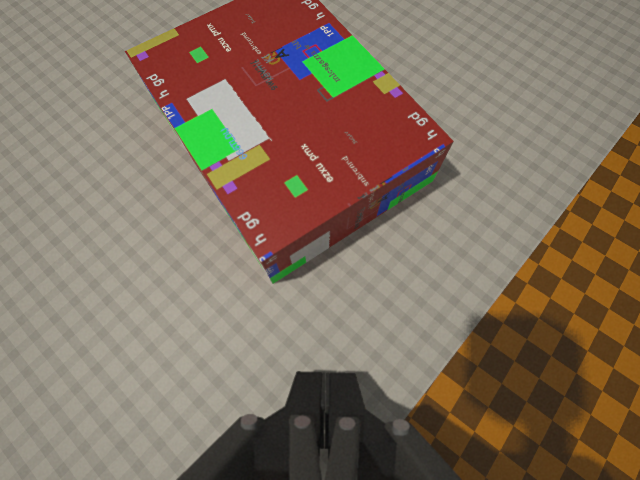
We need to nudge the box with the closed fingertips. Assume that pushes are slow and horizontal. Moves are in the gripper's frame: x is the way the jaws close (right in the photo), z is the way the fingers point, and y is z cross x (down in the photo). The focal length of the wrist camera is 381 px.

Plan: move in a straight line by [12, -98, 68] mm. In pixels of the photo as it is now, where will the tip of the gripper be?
[357, 122]

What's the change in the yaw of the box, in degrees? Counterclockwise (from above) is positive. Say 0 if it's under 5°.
24
